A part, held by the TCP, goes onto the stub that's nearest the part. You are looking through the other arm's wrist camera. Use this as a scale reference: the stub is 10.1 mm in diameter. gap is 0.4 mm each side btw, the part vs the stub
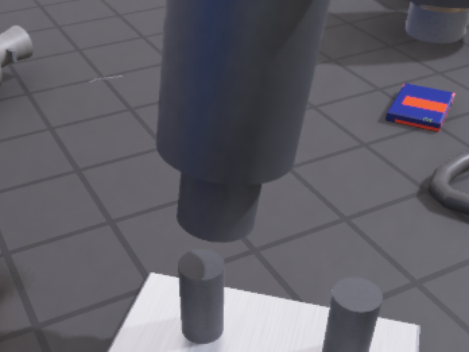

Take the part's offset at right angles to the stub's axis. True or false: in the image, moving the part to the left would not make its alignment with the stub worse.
True
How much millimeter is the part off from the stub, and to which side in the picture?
3 mm to the right
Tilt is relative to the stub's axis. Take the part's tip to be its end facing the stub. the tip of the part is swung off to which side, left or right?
left
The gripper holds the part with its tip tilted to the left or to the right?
The tip is tilted to the left.
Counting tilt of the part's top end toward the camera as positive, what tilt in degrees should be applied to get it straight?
3.6°
